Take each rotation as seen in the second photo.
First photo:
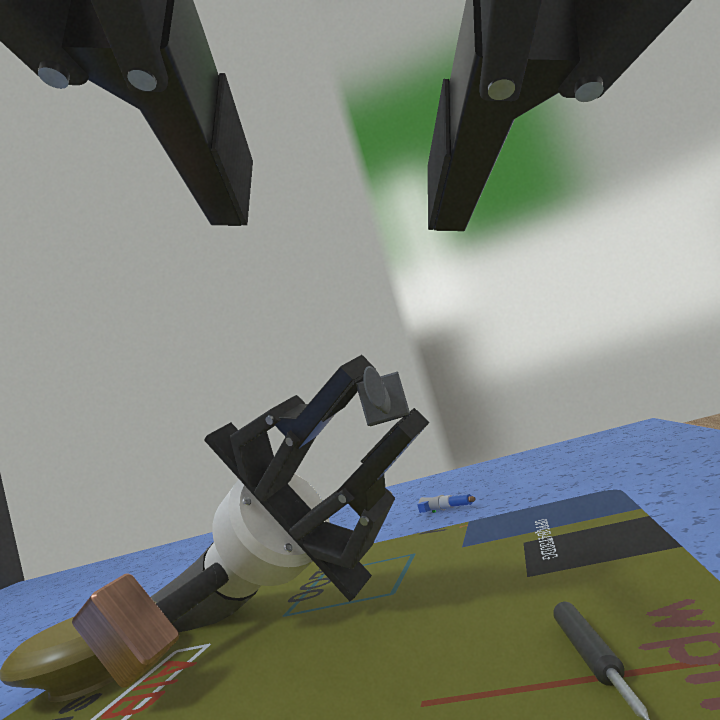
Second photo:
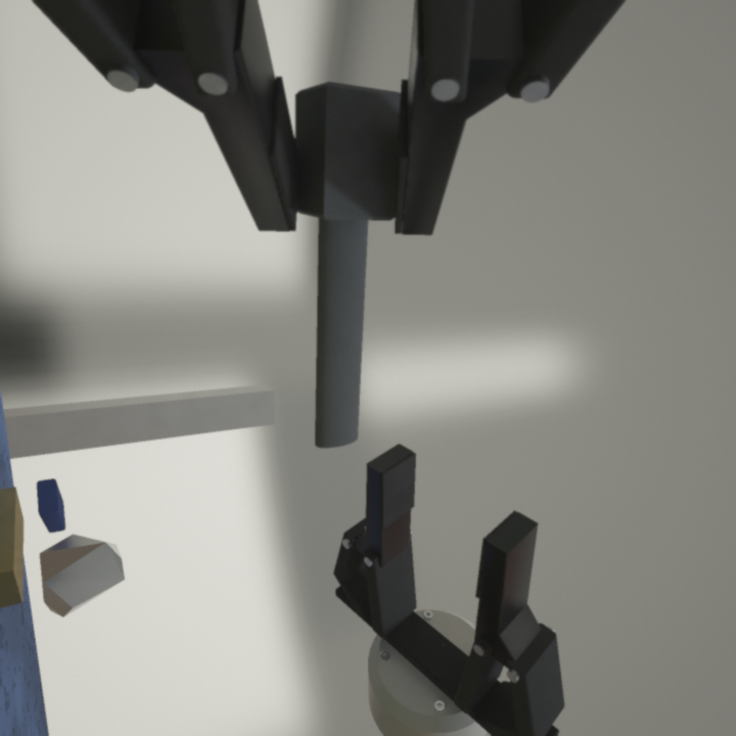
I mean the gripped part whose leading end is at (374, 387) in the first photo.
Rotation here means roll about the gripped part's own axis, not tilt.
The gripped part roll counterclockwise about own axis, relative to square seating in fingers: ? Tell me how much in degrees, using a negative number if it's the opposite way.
29
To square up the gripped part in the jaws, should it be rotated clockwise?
yes
